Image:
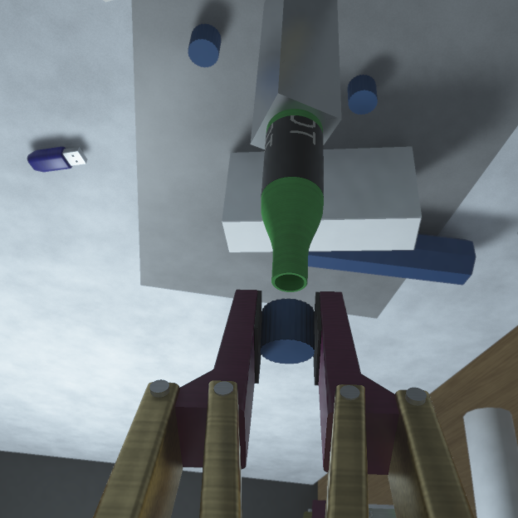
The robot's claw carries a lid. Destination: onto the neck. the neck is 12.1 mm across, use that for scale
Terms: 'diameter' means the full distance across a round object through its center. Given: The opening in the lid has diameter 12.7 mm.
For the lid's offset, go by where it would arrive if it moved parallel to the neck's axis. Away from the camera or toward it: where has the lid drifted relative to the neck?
Away from it
